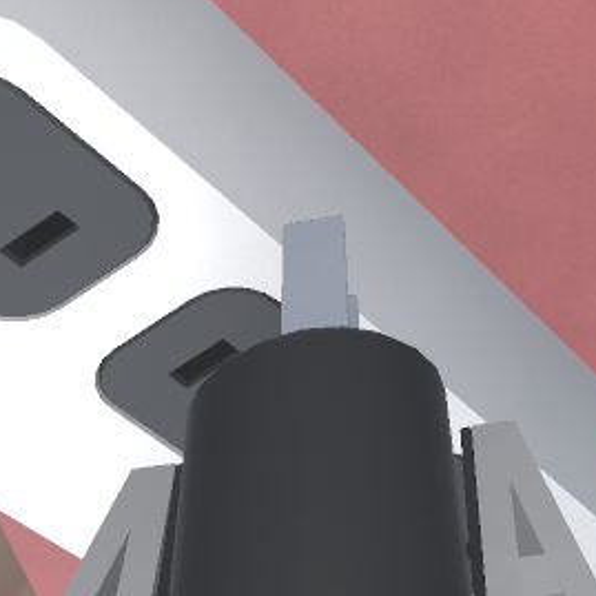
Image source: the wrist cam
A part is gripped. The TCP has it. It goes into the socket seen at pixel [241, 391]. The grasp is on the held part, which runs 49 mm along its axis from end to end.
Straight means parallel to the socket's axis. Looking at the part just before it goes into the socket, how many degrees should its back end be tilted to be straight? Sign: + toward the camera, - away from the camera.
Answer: +4°

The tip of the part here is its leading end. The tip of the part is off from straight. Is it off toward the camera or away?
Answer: toward

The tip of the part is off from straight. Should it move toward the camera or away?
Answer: away

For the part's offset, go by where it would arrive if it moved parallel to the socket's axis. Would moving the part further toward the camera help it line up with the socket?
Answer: No

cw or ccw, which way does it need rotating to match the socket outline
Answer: ccw

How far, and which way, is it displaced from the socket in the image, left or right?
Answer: 8.4 mm right
